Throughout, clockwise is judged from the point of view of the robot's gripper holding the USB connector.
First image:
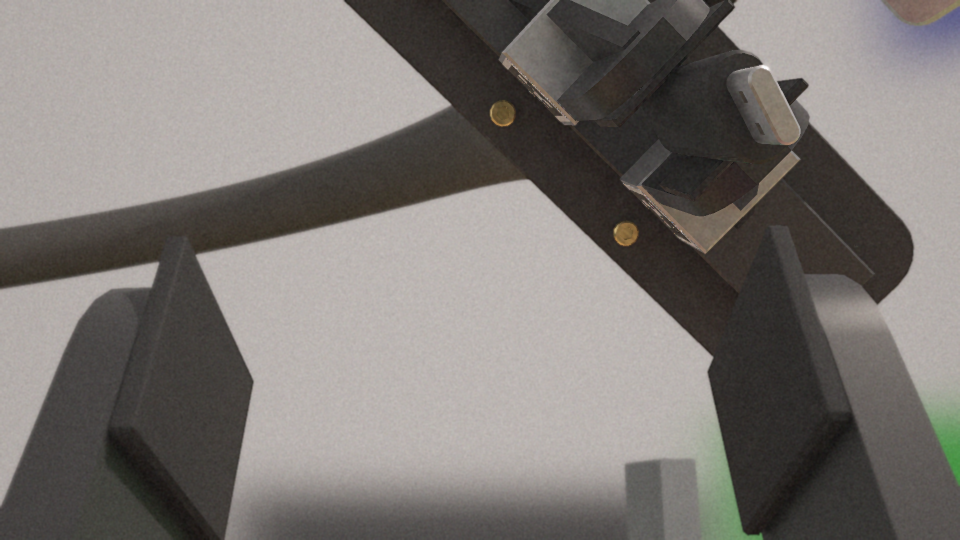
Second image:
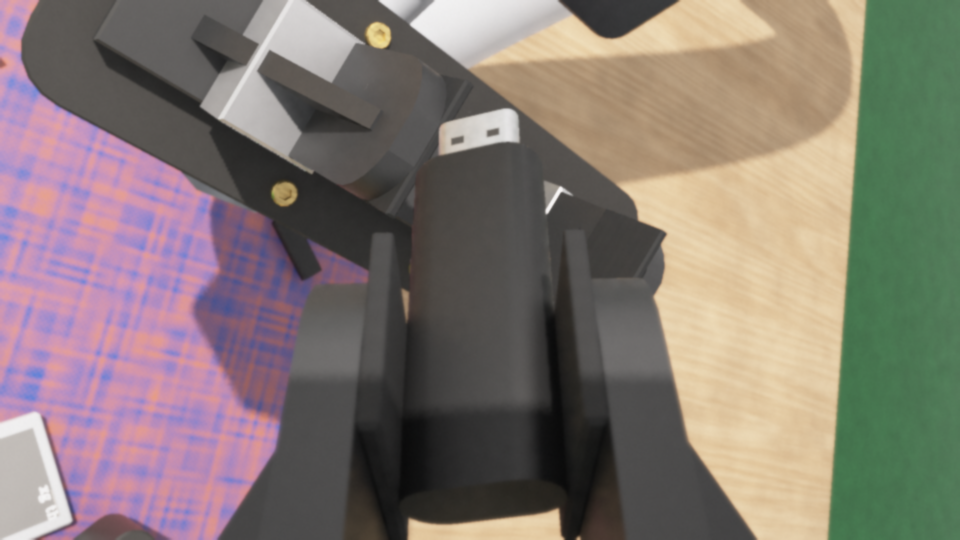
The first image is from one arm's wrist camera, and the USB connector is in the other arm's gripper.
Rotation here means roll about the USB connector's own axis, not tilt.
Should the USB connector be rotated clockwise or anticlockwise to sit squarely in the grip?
Clockwise
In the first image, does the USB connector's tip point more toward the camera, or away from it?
Toward
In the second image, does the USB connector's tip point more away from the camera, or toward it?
Away
